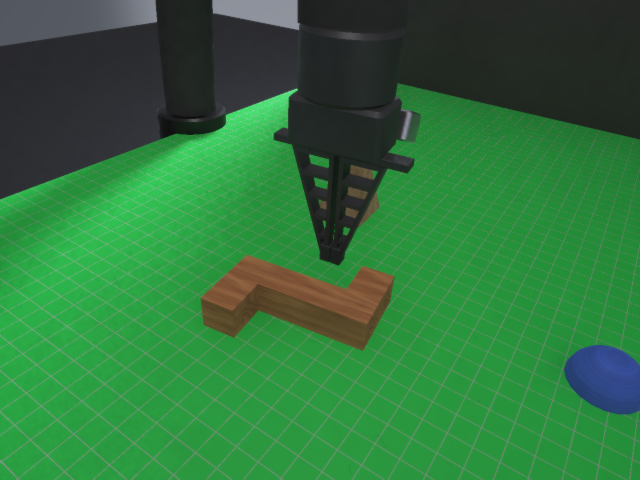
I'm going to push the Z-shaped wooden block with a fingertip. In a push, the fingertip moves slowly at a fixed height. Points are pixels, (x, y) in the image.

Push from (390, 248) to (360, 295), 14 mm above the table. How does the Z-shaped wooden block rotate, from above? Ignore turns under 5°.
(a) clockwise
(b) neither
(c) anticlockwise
a
